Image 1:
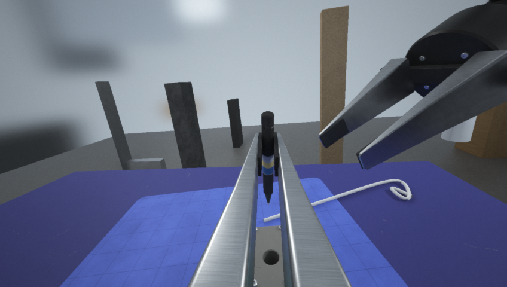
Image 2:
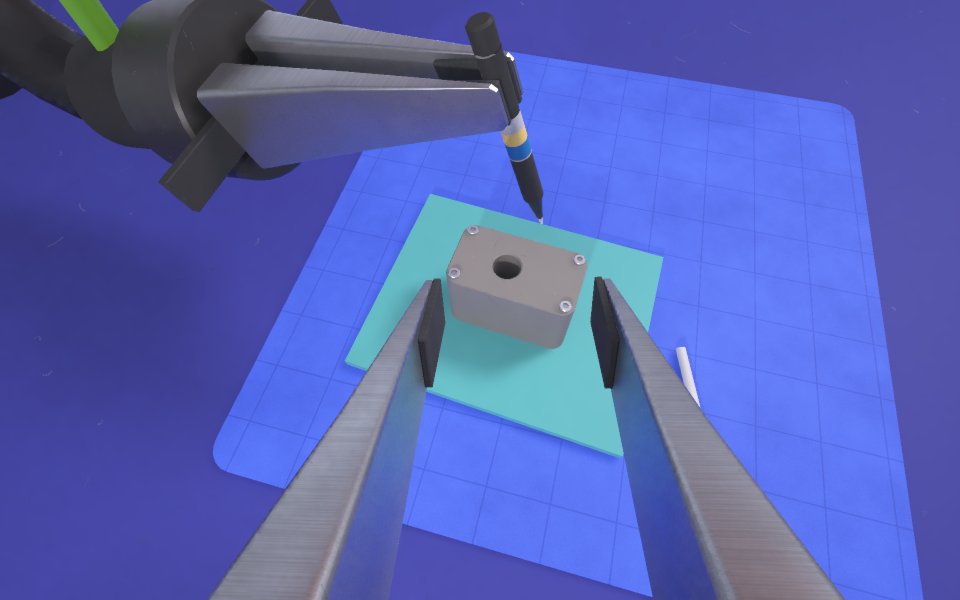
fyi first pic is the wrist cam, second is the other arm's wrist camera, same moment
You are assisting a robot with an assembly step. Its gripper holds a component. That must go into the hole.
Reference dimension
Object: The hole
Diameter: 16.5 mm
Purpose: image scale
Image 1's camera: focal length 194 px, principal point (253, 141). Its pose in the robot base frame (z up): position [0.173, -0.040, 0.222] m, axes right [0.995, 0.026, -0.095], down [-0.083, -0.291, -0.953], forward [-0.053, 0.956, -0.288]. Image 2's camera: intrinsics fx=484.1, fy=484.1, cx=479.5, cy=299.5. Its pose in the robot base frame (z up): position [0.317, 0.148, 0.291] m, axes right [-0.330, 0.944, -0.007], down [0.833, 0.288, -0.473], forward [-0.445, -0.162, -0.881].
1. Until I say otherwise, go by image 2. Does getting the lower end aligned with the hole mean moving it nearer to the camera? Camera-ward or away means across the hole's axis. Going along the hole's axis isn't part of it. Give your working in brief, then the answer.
Image 2: lower end at (542, 223), hole at (506, 266)
Image 1: lower end at (268, 204), hole at (270, 256)
Let g be the gap along the axis, d the offset away from image 2's camera, and s the offset to the right in image 2
s ≈ 15.4 mm
In image 2 it looks 21.6 mm out along the axis: 0.54 g + 0.84 d - 0.04 s = 21.6
In image 1 it looks 44.8 mm out along the axis: 0.67 g - 0.13 d + 0.73 s = 44.8
Solving: g = 49.1 mm, d = -5.1 mm
Answer: No

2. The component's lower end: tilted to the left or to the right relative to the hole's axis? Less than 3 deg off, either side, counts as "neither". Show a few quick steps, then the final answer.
Lower end at (542, 223)
50 mm back along its center line: (517, 144)
If it were straight, that would be at (555, 144)
The difference has a component of 38.0 px to the left
At about 2.56 px/mm, that's 38.0 / 2.56 = 14.8 mm
Its back end leans asin(14.8 / 50) = 17° that way, so its lower end points to the right
Answer: Right
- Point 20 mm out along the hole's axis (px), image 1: (269, 240)
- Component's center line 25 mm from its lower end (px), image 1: (268, 187)
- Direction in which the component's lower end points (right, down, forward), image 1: [0.05, 0.83, 0.56]
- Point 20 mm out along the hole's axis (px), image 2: (508, 246)
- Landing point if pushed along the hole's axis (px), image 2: (532, 276)
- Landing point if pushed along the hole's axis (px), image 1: (271, 244)

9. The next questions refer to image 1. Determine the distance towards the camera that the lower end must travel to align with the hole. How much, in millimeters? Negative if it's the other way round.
16.0

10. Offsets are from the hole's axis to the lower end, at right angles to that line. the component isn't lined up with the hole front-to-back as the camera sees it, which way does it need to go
forward, toward the camera

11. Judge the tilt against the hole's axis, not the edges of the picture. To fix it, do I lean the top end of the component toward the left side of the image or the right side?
Left side

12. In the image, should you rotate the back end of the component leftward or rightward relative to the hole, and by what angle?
Leftward, 3°
